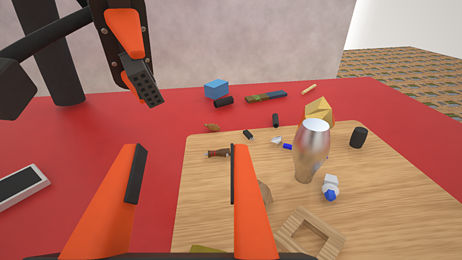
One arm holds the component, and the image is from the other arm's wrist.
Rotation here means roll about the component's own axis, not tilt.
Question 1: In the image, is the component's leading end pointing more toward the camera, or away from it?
Toward
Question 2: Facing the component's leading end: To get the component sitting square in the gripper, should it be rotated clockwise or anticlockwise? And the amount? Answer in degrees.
Clockwise, 18 degrees
